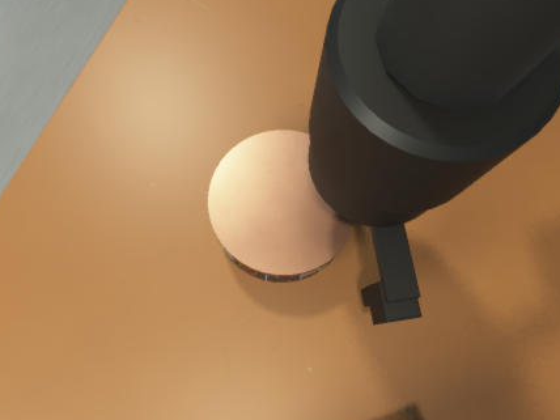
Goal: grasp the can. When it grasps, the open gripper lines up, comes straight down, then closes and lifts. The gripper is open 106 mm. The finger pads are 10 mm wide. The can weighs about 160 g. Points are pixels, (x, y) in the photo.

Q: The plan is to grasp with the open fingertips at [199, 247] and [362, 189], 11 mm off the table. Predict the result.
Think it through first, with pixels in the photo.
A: Way in: clear.
The fingers overlap it by 24 mm from their tips.
Width at the pads: 84 mm
Once gripped, the pads press on it head-on.
Weight: about 160 g
Center of mass: [282, 208], 4 mm horizontally from the middle of where it's gripped
The pads can hold that.
Answer: It's held firmly, and lifts cleanly.
